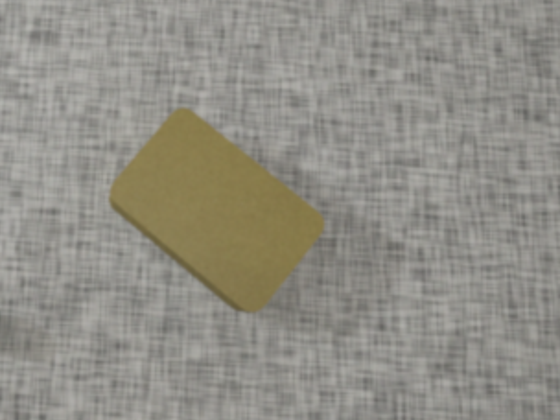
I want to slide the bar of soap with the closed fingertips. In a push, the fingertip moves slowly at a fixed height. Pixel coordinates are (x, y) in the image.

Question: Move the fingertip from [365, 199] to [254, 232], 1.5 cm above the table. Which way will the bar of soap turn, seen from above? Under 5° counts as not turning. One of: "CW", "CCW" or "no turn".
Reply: CW

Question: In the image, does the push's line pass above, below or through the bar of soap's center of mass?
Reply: Below it
